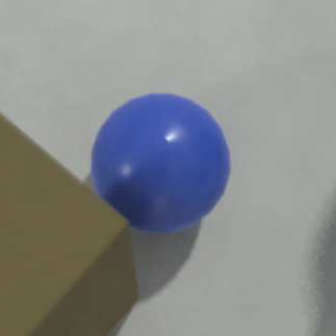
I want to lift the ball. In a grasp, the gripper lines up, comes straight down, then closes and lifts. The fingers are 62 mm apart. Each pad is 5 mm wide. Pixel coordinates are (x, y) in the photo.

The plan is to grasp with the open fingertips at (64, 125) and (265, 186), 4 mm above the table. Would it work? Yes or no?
Yes
